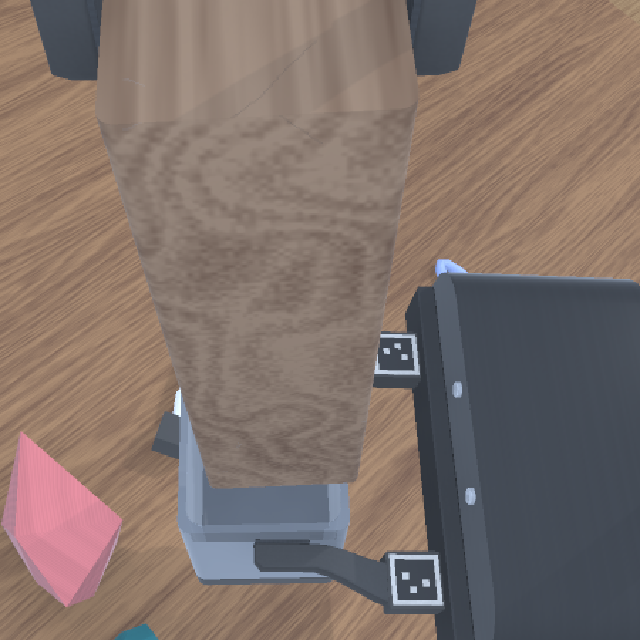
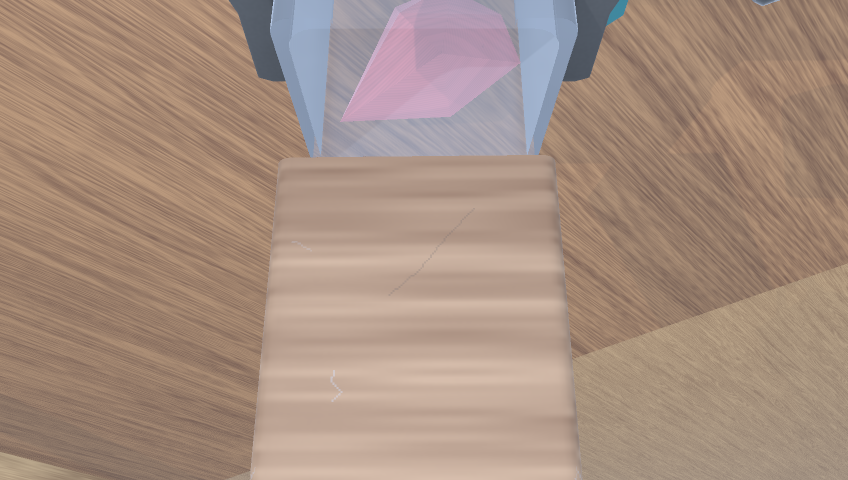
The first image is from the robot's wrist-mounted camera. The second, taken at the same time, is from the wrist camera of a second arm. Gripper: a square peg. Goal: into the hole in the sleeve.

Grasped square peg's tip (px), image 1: (280, 416)
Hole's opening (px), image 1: (262, 449)
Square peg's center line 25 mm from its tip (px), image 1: (277, 379)
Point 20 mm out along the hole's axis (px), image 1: (261, 425)
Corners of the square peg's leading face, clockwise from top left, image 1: (207, 354), (347, 347), (358, 482), (208, 489)
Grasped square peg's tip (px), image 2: (419, 213)
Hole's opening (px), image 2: (424, 109)
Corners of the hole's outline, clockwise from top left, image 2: (283, 28), (564, 28), (523, 167), (324, 167)
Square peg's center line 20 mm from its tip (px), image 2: (419, 326)
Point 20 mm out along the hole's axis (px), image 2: (424, 200)
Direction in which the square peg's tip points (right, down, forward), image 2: [0.00, -0.93, 0.36]
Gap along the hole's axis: 25 mm
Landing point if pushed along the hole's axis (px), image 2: (419, 92)
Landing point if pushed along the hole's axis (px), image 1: (280, 447)
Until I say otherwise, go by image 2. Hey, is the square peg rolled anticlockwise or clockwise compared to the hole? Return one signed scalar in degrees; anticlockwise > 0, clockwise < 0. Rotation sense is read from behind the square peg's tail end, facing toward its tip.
1
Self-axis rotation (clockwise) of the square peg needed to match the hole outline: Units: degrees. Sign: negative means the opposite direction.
1
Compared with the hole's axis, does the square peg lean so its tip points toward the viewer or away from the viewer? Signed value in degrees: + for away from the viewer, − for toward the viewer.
-1
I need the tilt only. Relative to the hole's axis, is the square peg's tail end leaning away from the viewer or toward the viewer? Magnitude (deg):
1 deg away
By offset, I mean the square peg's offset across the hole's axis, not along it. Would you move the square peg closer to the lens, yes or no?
No
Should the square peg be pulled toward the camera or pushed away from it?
pushed
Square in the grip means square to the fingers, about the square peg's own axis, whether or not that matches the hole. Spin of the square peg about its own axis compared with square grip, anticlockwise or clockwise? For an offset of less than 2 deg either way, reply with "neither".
neither
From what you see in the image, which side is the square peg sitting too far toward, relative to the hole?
The left
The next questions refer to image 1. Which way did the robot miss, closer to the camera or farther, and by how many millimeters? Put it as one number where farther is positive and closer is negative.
+1 mm
